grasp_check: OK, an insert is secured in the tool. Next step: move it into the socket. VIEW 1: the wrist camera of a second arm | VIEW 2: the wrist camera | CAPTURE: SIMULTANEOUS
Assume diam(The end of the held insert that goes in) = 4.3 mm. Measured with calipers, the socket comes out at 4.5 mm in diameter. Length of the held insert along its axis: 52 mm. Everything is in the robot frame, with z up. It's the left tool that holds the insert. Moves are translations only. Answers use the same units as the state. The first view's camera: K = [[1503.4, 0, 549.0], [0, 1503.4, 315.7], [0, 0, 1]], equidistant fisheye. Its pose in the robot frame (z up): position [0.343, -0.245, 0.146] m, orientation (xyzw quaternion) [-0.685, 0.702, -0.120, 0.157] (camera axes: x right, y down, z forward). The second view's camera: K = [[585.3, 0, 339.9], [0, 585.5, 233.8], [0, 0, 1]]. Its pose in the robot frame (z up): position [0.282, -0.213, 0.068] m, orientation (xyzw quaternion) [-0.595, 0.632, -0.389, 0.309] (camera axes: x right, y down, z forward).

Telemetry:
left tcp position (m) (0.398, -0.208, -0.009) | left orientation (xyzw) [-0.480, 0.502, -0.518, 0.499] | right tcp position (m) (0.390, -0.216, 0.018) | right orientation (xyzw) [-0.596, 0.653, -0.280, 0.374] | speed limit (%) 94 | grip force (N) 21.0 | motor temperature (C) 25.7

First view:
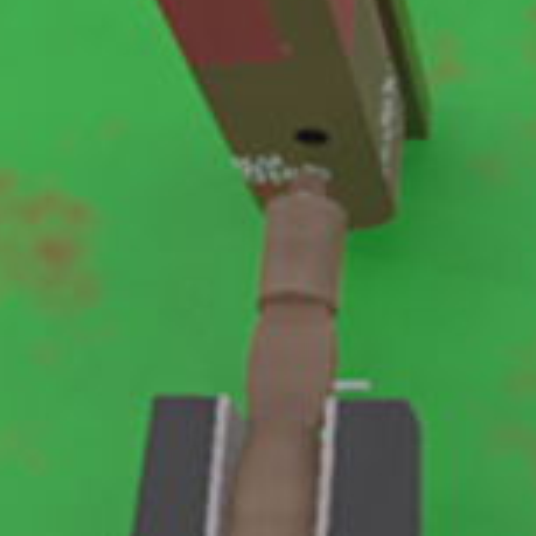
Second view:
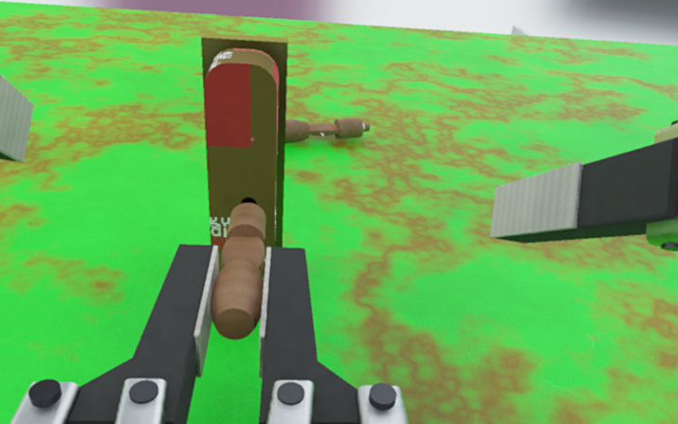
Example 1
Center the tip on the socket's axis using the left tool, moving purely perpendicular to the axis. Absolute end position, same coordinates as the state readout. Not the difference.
(0.398, -0.207, -0.010)
